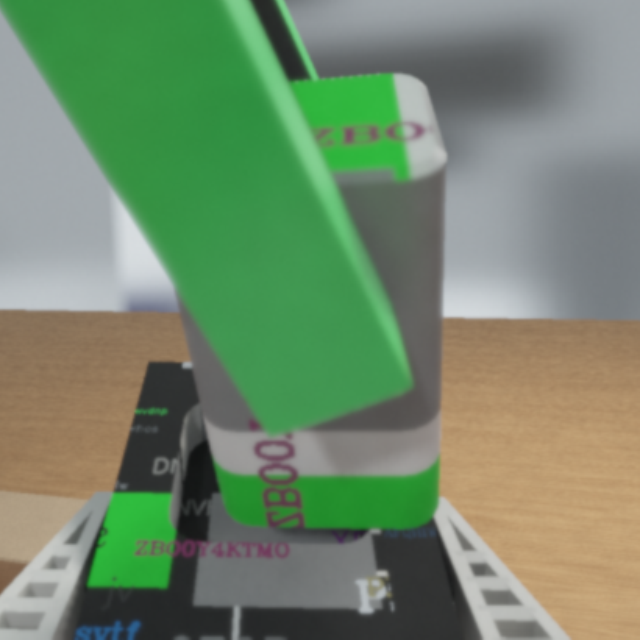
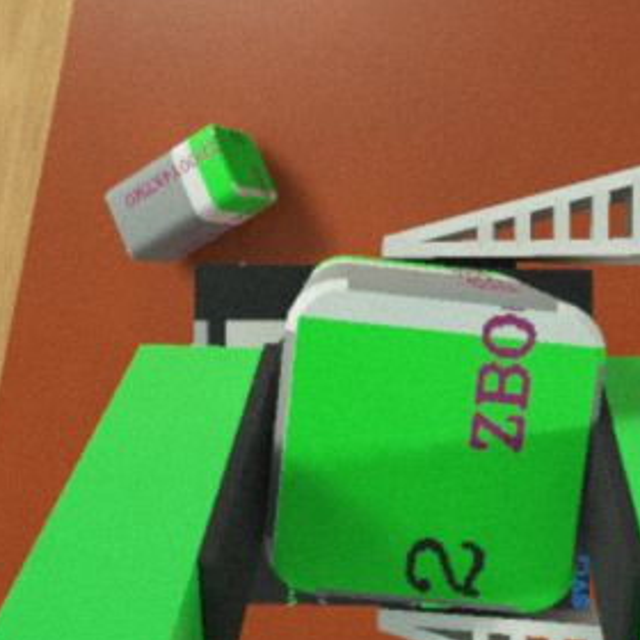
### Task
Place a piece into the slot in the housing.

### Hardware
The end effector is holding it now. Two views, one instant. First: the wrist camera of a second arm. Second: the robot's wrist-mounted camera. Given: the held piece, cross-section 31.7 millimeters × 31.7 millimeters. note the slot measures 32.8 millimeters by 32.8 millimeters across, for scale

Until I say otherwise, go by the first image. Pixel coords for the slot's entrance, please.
(271, 462)
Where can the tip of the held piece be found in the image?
(330, 445)
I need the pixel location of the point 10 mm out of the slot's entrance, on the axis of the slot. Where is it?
(272, 418)
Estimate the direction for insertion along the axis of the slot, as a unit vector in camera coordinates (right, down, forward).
[0.00, 0.89, 0.46]
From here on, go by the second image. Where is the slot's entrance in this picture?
(377, 434)
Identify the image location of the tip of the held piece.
(408, 372)
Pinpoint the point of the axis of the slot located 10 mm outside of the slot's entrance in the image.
(374, 438)
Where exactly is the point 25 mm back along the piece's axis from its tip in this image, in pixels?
(418, 400)
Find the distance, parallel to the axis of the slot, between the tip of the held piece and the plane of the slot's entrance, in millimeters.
8.8 mm
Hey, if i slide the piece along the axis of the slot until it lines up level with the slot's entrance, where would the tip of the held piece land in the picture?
(409, 371)
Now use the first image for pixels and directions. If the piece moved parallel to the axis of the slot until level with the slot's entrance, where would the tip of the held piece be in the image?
(328, 484)
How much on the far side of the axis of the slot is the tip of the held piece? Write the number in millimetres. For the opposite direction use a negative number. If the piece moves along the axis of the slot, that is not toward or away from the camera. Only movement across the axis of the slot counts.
-4.2
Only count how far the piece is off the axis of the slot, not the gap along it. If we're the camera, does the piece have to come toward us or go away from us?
away from us
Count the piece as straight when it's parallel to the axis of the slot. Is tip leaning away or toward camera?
away
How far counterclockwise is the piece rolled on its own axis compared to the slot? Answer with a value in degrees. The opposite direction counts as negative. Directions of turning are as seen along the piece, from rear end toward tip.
-5
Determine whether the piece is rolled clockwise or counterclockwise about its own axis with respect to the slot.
clockwise
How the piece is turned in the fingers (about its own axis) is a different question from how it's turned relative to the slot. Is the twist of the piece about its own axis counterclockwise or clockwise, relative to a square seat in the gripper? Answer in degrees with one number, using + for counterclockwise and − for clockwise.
-5
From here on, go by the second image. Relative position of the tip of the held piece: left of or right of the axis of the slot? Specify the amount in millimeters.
4.9 mm right
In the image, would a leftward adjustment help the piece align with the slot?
Yes
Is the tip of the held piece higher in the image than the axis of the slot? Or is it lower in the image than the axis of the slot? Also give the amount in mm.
9.5 mm higher
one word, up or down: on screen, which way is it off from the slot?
up
